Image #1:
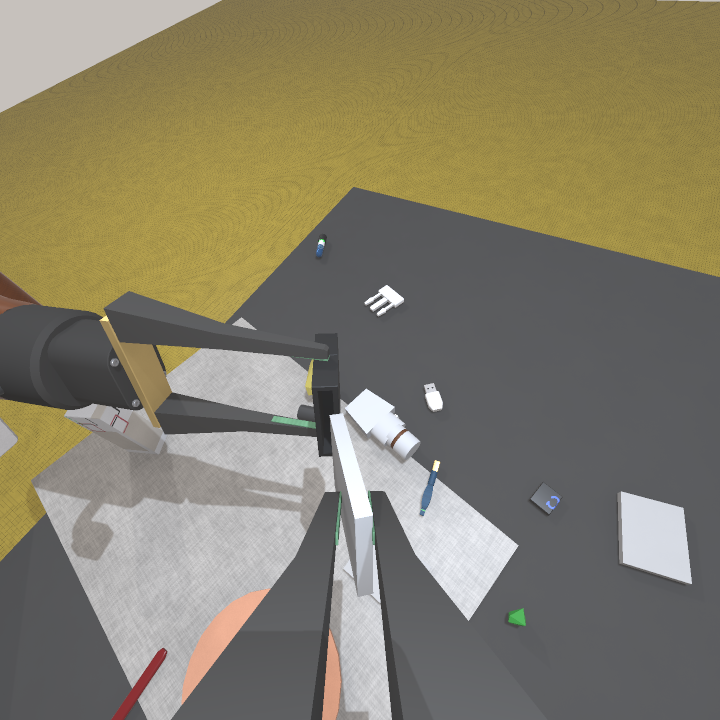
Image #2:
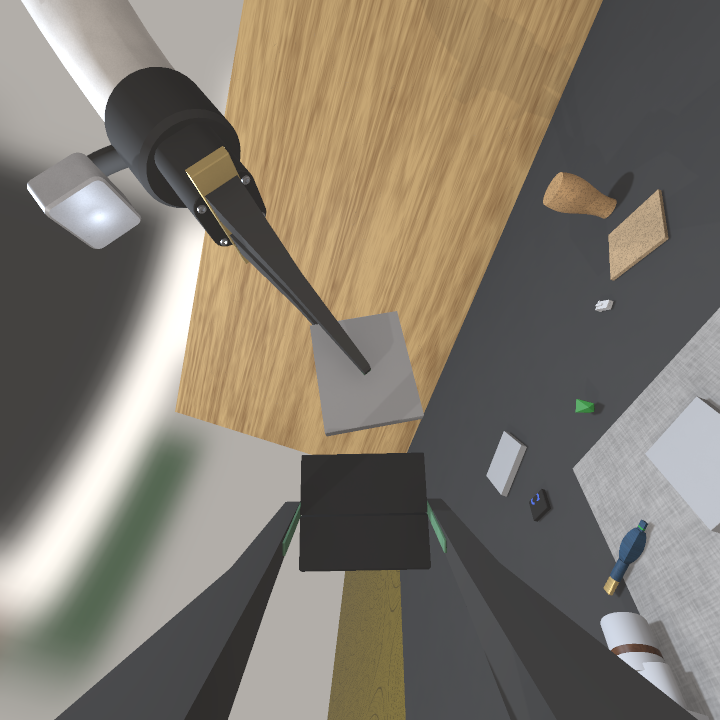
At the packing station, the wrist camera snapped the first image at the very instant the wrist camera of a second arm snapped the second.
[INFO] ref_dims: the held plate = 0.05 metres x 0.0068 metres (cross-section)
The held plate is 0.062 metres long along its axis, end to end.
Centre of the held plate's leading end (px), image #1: (338, 451)
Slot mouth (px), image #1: (327, 424)
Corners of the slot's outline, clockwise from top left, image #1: (317, 391), (332, 390), (336, 453), (323, 453)
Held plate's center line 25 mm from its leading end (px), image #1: (347, 487)
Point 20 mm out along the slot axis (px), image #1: (327, 454)
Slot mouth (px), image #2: (362, 453)
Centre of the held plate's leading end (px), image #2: (374, 426)
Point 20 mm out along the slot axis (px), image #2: (361, 412)
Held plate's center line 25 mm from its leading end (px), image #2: (365, 380)
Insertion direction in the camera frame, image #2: [0.02, 0.97, -0.26]
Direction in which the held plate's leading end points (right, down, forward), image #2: [0.18, 0.89, -0.41]
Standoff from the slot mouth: 13.6 mm
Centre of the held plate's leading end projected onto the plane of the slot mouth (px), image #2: (375, 453)
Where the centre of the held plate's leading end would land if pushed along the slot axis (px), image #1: (338, 432)
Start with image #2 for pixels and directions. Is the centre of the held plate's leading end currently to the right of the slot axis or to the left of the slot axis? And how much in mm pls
6.3 mm right
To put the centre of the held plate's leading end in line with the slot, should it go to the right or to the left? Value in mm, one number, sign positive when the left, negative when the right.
6.3
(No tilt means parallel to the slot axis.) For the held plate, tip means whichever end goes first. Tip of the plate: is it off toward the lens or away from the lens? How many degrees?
Toward the lens, 9°
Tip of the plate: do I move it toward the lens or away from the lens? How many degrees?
Away from the lens, 9°
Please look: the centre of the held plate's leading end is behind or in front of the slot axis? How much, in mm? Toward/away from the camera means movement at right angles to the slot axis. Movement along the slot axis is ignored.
5.8 mm behind
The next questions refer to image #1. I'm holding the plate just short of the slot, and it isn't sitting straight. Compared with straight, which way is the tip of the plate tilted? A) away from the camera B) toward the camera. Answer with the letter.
A
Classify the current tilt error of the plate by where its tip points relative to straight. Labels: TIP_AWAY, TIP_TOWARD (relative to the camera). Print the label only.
TIP_AWAY
